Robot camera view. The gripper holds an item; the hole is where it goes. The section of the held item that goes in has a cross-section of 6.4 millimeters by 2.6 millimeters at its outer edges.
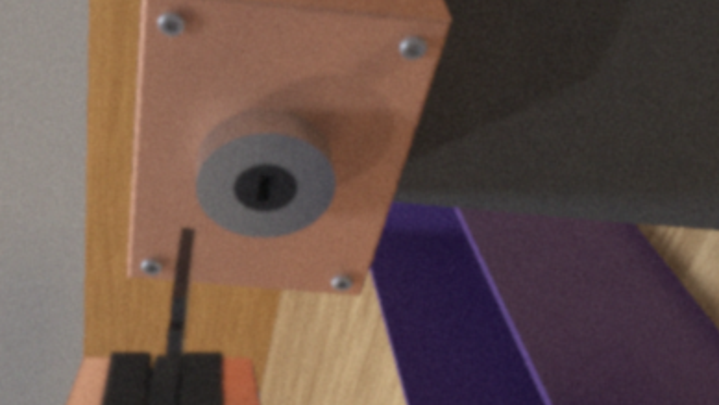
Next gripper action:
Swing the item's rear end 5 degrees away from the camera, pivoting on its tip. Turn it 6 degrees clockwise, as seen from its rear end. Move the item 14.4 mm right and 1.2 mm towards the camera. Then push it straight in.
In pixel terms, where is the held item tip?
[188, 231]
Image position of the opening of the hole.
[265, 188]
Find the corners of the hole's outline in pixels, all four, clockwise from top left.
[260, 174], [275, 176], [270, 201], [255, 200]
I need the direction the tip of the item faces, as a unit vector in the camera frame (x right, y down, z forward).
[0.05, -0.56, 0.83]
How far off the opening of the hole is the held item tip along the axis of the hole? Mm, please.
10.8 mm
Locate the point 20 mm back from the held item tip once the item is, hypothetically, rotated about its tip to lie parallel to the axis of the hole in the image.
[183, 317]
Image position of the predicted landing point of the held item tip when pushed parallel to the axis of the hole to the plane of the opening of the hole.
[190, 192]
